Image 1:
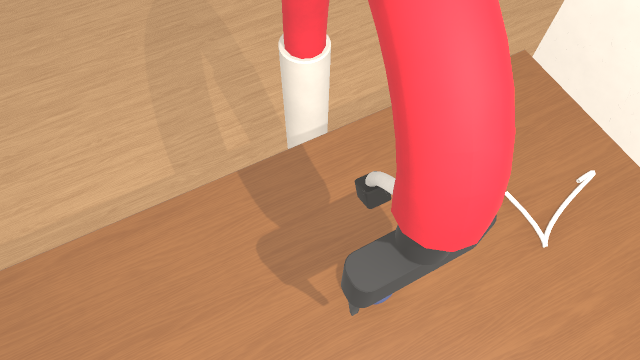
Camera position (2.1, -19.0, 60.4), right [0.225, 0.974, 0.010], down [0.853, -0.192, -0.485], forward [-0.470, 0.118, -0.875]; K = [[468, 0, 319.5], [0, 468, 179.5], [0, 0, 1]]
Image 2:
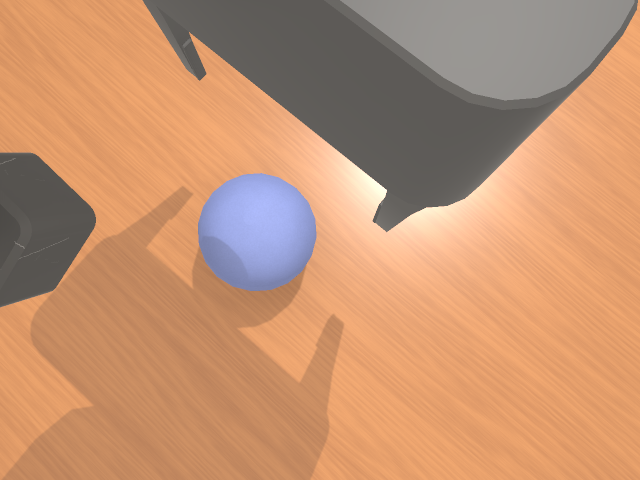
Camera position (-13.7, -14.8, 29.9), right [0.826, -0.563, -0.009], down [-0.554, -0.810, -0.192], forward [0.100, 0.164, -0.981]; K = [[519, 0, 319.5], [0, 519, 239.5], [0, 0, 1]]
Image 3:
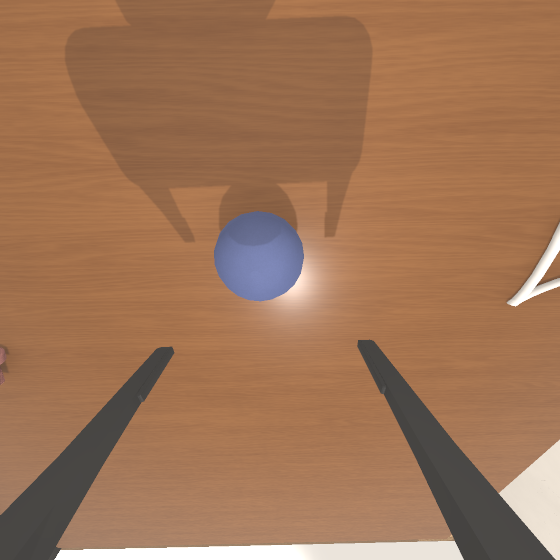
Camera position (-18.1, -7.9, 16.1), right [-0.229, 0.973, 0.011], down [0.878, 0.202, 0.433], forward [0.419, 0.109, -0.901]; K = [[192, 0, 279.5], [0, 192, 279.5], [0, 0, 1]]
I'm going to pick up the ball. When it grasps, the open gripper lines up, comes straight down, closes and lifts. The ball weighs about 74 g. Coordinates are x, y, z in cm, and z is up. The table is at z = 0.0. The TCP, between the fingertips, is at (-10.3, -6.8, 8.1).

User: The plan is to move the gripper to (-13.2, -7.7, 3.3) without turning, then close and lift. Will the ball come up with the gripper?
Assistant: Yes

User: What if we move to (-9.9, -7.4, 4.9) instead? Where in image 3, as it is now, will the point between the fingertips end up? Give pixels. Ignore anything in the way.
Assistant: (259, 315)

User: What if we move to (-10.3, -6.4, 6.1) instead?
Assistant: (273, 324)

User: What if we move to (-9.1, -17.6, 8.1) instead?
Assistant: (54, 329)

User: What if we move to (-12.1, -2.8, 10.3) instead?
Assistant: (361, 368)

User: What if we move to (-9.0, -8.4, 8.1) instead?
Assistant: (234, 358)

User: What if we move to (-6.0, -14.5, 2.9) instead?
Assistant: (170, 322)

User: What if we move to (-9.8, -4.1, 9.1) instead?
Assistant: (313, 375)
